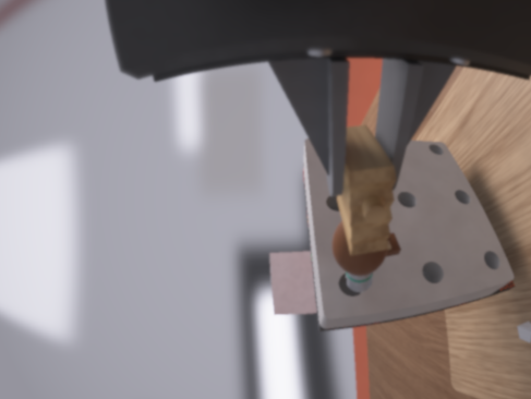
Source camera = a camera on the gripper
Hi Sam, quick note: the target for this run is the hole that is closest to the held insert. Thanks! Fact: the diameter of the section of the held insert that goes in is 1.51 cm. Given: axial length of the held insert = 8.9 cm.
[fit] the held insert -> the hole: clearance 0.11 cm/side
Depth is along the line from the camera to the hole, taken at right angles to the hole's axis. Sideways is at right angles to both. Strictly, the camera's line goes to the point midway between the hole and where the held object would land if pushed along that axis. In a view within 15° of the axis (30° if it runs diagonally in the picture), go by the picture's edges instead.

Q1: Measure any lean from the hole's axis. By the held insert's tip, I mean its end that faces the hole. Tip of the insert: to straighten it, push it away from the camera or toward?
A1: Away
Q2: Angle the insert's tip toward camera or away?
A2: away
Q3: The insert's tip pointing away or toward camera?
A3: toward
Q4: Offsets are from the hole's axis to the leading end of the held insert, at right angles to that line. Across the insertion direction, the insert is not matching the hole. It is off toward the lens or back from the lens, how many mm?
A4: Toward the lens, 2 mm.
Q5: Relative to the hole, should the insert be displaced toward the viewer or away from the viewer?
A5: Away from the viewer
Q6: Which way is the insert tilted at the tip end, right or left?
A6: Right
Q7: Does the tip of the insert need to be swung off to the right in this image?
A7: No.
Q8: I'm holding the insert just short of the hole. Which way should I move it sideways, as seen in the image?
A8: Left.
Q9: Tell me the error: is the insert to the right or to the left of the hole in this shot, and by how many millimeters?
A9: To the right, 3 millimeters
